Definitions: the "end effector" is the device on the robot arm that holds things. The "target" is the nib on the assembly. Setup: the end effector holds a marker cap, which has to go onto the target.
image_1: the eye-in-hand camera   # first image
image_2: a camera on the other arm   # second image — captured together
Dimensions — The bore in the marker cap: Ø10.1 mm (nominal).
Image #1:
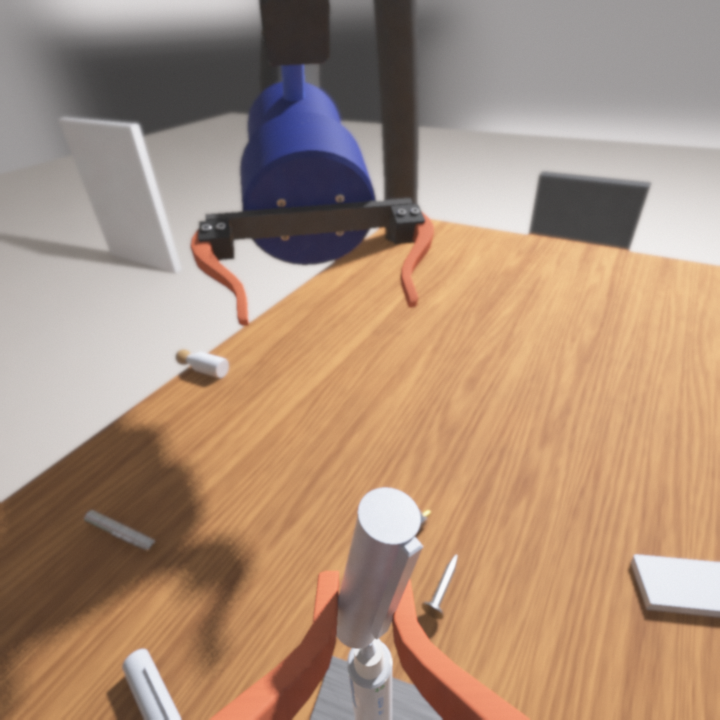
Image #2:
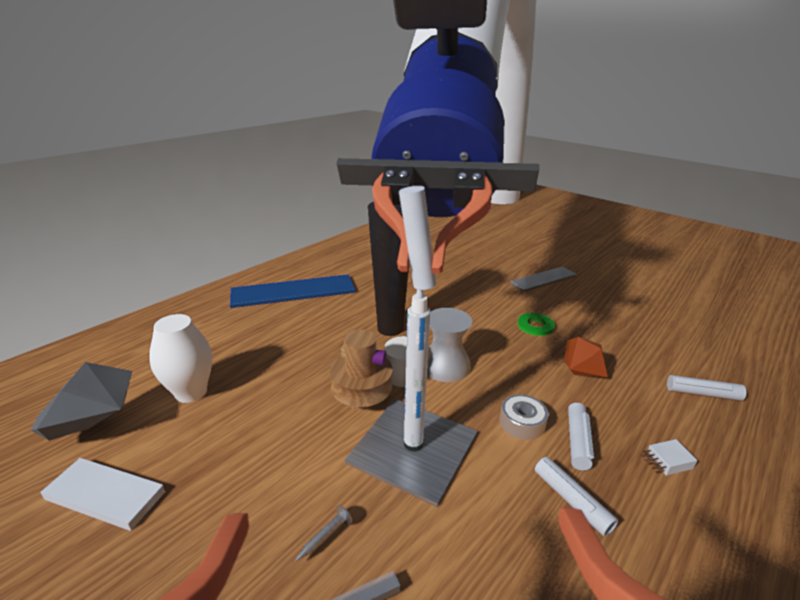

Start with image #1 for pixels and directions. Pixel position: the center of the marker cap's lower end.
[355, 623]
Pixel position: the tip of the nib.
[367, 641]
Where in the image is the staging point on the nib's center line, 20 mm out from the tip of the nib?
[365, 605]
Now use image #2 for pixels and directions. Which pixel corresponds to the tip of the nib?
[420, 288]
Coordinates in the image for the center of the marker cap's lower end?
[425, 285]
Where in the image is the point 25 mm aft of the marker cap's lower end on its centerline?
[419, 241]
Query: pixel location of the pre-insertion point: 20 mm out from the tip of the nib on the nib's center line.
[421, 255]
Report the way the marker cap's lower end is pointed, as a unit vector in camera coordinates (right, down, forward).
[0.15, 0.88, 0.44]
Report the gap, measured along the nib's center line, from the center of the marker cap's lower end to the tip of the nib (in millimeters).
4.0
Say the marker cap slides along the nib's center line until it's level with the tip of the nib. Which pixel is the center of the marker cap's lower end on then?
[424, 291]
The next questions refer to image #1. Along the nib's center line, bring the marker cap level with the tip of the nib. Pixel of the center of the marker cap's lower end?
[356, 630]
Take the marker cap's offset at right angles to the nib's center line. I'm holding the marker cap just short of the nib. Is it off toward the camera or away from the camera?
It's off away from the camera.
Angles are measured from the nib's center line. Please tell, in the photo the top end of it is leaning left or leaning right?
right
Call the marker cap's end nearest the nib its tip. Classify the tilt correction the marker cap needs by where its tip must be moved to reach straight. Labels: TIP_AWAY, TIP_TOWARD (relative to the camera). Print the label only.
TIP_TOWARD
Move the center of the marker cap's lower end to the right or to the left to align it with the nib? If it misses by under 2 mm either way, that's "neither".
right
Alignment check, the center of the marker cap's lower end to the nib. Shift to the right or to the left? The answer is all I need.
right
